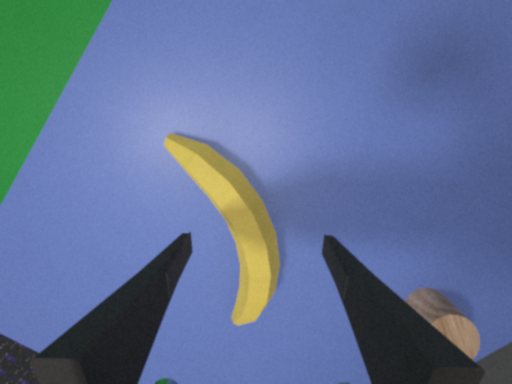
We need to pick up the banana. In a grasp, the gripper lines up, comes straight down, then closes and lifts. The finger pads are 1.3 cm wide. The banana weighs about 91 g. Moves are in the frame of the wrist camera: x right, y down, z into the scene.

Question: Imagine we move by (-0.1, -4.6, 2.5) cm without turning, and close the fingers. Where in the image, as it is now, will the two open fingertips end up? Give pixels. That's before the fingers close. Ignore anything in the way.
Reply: (201, 165) and (310, 167)

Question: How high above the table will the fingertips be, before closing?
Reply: 1.6 cm

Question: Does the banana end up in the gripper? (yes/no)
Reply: no
